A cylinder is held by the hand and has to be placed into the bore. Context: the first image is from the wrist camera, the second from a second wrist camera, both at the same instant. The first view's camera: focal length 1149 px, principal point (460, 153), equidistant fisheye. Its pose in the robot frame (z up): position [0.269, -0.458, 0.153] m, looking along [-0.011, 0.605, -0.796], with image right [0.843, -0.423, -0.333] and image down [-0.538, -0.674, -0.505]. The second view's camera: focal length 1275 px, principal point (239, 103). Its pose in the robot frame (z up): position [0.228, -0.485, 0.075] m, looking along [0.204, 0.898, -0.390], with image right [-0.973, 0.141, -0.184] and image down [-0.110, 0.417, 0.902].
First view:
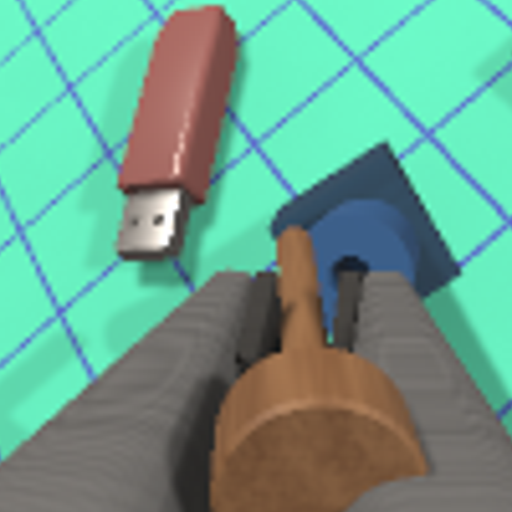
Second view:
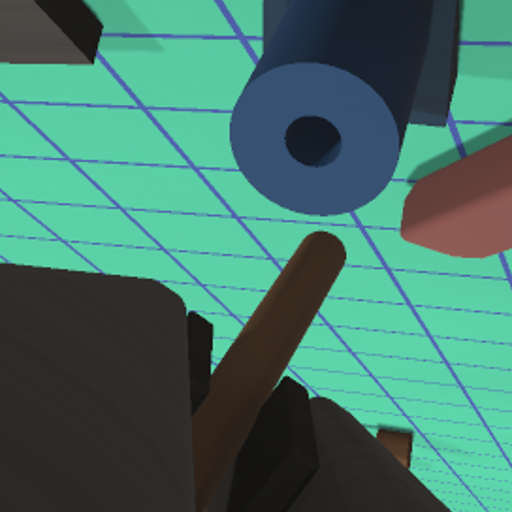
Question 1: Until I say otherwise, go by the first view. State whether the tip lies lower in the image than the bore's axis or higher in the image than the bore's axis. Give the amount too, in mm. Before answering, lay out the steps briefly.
Tip at (295, 245), bore at (350, 277)
Gap along the axis ≈ 7.6 mm
Pushed straight in, it lands at (302, 238)
Its miss has a component of 38.3 px up in the image
Scale that way ≈ 7.46 px/mm
Offset = 38.3 / 7.46 = 5.1 mm
Answer: higher, 5.1 mm

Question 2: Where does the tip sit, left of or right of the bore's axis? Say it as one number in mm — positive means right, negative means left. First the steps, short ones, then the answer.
Tip at (295, 245), bore at (350, 277)
Gap along the axis ≈ 7.6 mm
Pushed straight in, it lands at (302, 238)
Its miss has a component of 47.3 px left
Scale that way ≈ 7.47 px/mm
Offset = 47.3 / 7.47 = 6.3 mm
Answer: -6.3

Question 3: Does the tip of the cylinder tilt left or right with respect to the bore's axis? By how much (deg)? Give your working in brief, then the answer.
Tip at (295, 245)
50 mm back along its center line: (309, 390)
If it were straight, that would be at (215, 313)
The difference has a component of 89.5 px right
At about 11.7 px/mm, that's 89.5 / 11.7 = 7.6 mm
Its tail end leans asin(7.6 / 50) = 9° that way, so its tip points left
Answer: left, 9°

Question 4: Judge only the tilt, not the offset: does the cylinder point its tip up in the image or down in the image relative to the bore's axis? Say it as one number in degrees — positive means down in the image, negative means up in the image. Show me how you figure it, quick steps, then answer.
Tip at (295, 245)
50 mm back along its center line: (309, 390)
If it were straight, that would be at (215, 313)
The difference has a component of 77.9 px down in the image
At about 11.6 px/mm, that's 77.9 / 11.6 = 6.7 mm
Its tail end leans asin(6.7 / 50) = 8° that way, so its tip points up in the image
Answer: -8
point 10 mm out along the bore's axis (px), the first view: (343, 288)
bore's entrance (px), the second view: (313, 141)
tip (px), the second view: (322, 253)
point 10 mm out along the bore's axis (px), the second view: (293, 192)
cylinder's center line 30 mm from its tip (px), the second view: (232, 399)
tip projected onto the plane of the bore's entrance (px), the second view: (336, 212)
